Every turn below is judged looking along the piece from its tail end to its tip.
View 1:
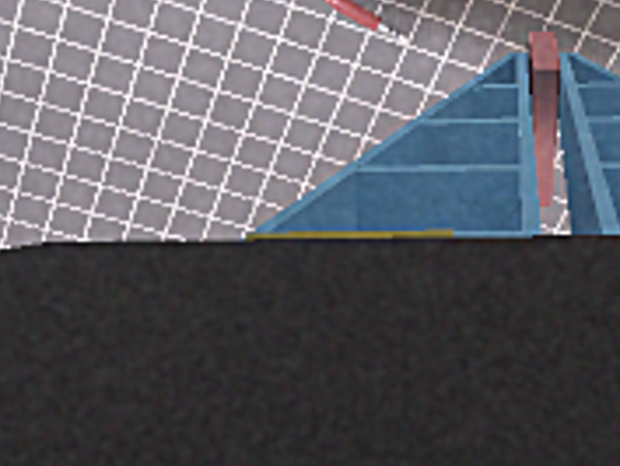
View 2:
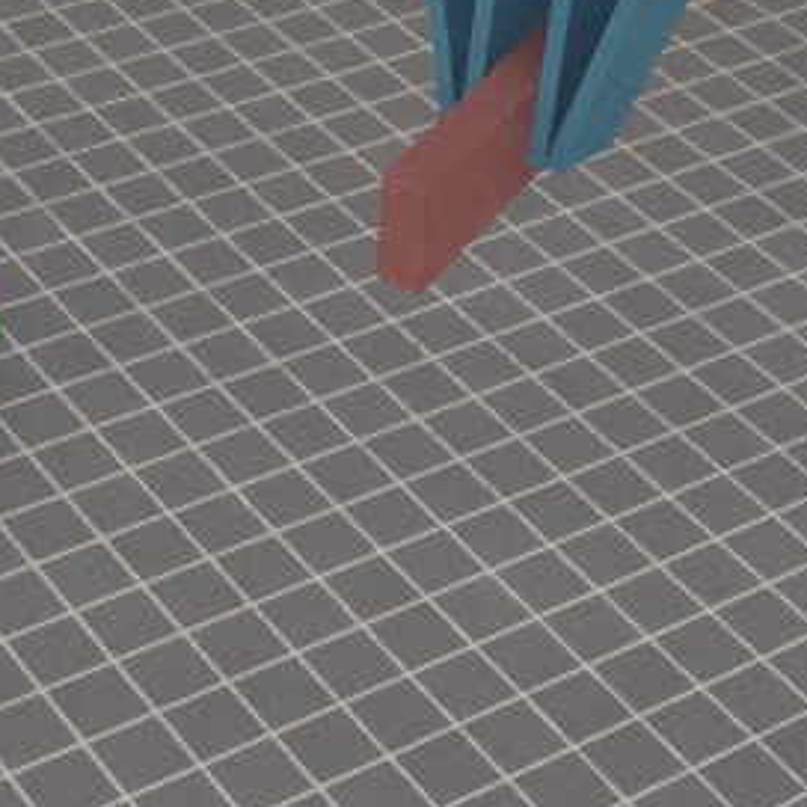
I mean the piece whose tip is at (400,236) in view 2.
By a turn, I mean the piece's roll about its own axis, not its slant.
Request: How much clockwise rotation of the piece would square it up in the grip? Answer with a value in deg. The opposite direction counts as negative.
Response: +3.2
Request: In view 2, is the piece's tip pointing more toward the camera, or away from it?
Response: toward
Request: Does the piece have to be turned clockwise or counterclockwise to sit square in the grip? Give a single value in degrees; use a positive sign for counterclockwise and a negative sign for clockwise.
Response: -3.2
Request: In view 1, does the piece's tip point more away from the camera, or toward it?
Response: away
